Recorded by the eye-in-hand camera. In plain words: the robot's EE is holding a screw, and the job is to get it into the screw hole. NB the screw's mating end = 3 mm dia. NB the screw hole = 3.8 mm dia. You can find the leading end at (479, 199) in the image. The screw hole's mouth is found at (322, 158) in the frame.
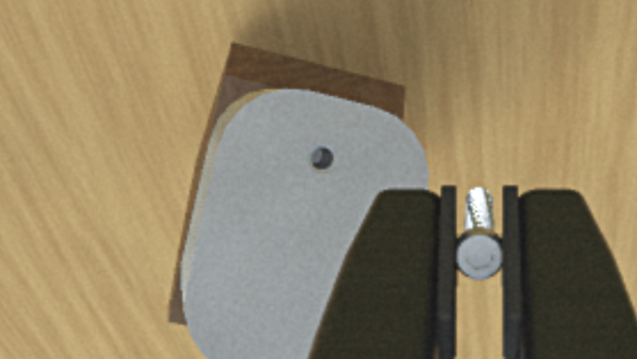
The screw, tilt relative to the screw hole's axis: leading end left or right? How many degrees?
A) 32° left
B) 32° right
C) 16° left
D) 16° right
D
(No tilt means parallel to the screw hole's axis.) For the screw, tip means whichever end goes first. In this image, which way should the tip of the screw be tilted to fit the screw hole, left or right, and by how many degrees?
Left, 16 degrees
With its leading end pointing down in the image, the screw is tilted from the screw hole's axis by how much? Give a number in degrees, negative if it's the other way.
-7
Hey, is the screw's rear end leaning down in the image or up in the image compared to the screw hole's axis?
Down
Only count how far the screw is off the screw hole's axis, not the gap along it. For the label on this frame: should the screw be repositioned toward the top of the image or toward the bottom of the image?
Top
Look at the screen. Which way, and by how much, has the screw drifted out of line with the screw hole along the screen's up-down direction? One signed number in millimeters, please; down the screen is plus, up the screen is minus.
+0.8 mm
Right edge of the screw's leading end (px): (492, 200)
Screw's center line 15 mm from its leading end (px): (479, 234)
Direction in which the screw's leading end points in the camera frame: [0.00, -0.24, 0.97]
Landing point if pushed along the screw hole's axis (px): (370, 162)
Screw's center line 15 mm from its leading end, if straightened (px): (521, 214)
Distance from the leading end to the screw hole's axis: 8.2 mm
